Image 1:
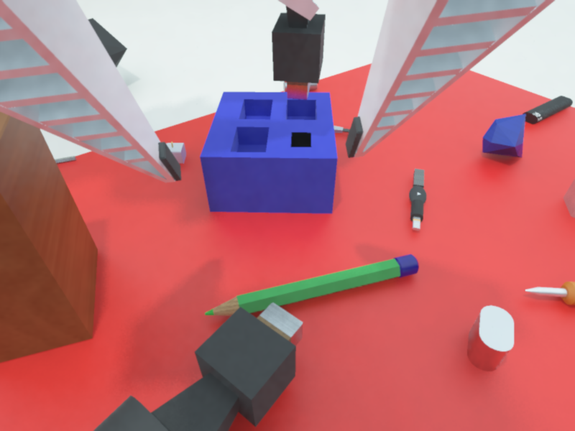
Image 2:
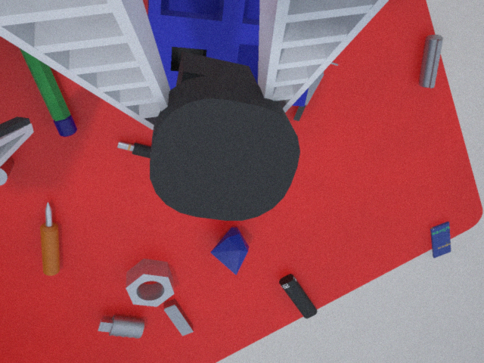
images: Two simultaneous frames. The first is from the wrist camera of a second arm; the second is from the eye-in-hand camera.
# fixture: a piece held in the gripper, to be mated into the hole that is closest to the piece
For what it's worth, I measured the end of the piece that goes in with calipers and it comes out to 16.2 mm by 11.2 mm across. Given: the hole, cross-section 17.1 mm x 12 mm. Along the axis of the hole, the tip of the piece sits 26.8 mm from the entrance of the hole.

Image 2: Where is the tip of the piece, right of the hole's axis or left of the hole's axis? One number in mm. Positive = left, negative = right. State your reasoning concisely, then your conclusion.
Leading end at [208, 76], hole at [188, 60]
Gap along the axis ≈ 26.8 mm
Pushed straight in, it lands at [201, 57]
Its miss has a component of 13.0 px right
Scale that way ≈ 2.02 px/mm
Offset = 13.0 / 2.02 = 6.4 mm
=> -6.4

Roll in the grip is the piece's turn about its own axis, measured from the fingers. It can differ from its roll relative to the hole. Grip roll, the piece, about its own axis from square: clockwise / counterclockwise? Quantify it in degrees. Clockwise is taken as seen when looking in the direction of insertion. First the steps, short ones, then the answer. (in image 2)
Across its leading end, its midline runs from [190, 72] to [224, 79]
Square in the fingers, that would run from [190, 78] to [225, 73]
So it's rolled about 20° clockwise
=> Clockwise, 20°

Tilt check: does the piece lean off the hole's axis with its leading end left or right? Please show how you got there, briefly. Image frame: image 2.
Leading end at [208, 76]
50 mm back along its center line: [217, 123]
If it were straight, that would be at [225, 124]
The difference has a component of 7.3 px left
At about 2.86 px/mm, that's 7.3 / 2.86 = 2.6 mm
Its rear end leans asin(2.6 / 50) = 3° that way, so its leading end points right
=> Right

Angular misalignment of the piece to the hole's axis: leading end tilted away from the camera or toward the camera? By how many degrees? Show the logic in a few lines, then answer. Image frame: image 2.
Leading end at [208, 76]
50 mm back along its center line: [217, 123]
If it were straight, that would be at [225, 124]
The difference has a component of 3.0 px toward the camera
At about 2.59 px/mm, that's 3.0 / 2.59 = 1.2 mm
Its rear end leans asin(1.2 / 50) = 1° that way, so its leading end points away from the camera
=> Away, 1°

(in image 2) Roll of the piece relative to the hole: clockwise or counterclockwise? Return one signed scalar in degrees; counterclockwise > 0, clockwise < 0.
-7

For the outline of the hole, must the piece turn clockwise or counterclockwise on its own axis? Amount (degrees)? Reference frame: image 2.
Counterclockwise, 7°
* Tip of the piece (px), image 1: [298, 92]
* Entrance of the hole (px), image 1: [301, 139]
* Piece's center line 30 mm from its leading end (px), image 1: [299, 38]
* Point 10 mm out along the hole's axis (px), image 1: [301, 124]
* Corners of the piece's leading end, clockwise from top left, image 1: [291, 85], [309, 86], [306, 99], [287, 98]
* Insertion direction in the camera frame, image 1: [0.01, 0.75, 0.66]
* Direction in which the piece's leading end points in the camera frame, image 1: [0.01, 0.71, 0.70]
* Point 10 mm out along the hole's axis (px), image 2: [190, 66]
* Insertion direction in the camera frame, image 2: [-0.19, -0.54, 0.82]
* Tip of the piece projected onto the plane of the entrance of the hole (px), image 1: [298, 134]
